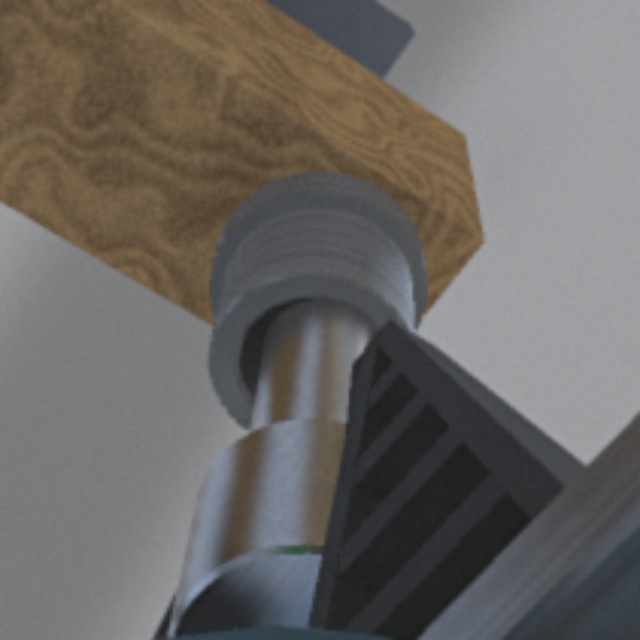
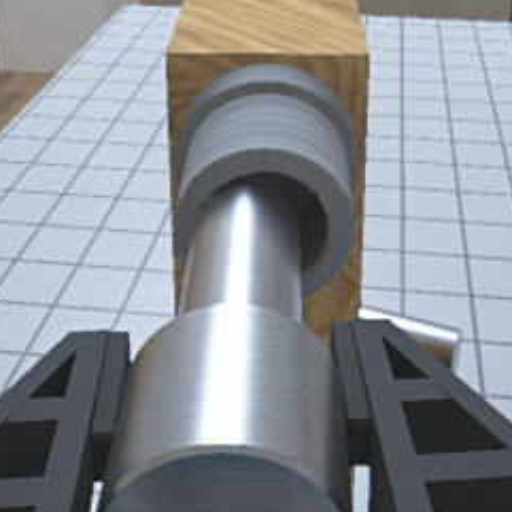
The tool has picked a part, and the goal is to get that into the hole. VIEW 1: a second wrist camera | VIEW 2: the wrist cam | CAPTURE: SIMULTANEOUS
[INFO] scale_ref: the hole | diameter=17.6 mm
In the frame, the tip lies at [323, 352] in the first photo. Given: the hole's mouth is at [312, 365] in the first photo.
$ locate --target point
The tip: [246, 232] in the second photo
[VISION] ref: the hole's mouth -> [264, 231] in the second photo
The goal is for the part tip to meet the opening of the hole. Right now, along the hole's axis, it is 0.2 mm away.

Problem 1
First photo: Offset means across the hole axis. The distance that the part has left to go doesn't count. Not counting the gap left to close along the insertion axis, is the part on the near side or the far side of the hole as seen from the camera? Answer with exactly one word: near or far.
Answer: near
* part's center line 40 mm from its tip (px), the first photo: [306, 586]
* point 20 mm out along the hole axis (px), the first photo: [303, 467]
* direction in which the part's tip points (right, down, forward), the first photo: [-0.04, -0.37, 0.93]
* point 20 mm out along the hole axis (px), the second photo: [260, 328]
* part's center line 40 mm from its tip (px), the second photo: [228, 472]
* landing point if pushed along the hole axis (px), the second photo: [246, 231]
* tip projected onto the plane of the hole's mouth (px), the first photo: [323, 351]
